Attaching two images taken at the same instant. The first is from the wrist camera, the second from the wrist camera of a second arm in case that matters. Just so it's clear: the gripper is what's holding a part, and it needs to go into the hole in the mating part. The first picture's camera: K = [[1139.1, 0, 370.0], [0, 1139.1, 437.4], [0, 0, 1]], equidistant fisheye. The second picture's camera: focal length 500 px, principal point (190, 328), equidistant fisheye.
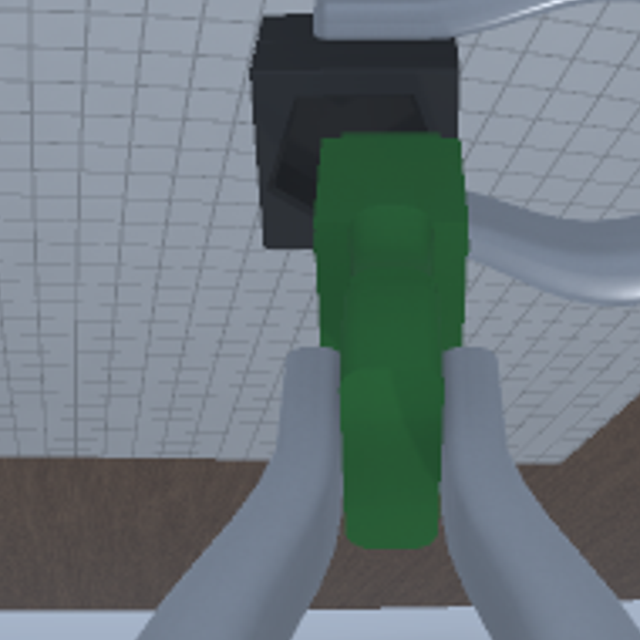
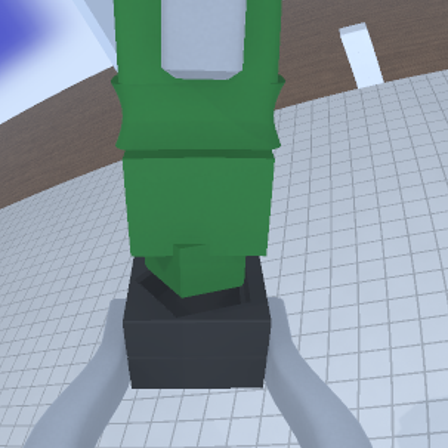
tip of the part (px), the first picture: (391, 185)
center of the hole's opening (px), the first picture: (356, 164)
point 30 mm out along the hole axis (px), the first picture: (351, 272)
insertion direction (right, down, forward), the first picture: [0.01, -0.70, 0.71]
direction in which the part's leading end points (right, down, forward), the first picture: [0.01, -0.70, 0.72]
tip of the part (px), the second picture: (198, 268)
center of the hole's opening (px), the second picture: (196, 279)
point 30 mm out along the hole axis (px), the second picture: (195, 168)
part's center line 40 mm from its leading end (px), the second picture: (198, 101)
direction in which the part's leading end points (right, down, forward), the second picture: [0.01, 0.75, 0.66]
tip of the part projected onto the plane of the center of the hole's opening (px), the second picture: (198, 292)
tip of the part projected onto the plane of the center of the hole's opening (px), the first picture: (391, 162)
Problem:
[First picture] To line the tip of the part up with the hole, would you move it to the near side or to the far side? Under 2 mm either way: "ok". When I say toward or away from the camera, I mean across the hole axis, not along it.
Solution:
ok
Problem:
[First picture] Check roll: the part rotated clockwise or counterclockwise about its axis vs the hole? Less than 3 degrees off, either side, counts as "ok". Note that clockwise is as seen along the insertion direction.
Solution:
ok
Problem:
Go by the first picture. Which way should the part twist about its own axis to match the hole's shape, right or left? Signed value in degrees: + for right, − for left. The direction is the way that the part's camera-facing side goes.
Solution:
0
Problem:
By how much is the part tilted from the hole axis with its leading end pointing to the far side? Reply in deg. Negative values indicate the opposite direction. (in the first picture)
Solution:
0
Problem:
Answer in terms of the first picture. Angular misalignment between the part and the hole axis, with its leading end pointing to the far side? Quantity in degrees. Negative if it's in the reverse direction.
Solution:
0
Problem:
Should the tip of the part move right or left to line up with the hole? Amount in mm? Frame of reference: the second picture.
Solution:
left, 0.4 mm
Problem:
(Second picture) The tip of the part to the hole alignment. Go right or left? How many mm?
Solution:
left, 0.4 mm
